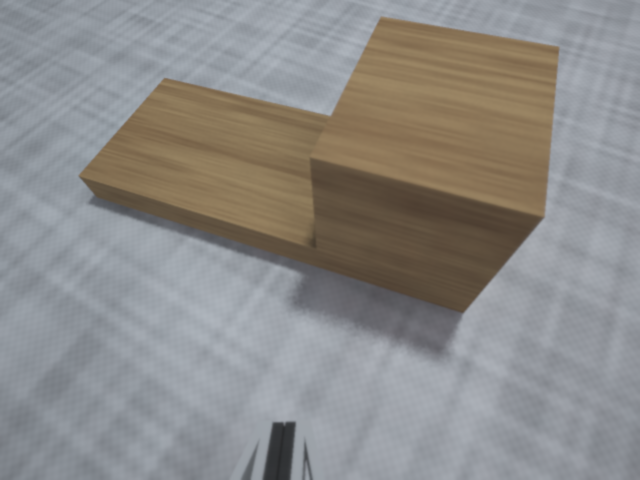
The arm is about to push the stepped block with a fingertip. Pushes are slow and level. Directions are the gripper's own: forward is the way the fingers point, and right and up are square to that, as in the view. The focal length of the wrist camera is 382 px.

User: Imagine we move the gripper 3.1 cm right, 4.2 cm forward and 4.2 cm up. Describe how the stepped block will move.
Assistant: It slides, and turns counterclockwise by about 15° (seen from above).
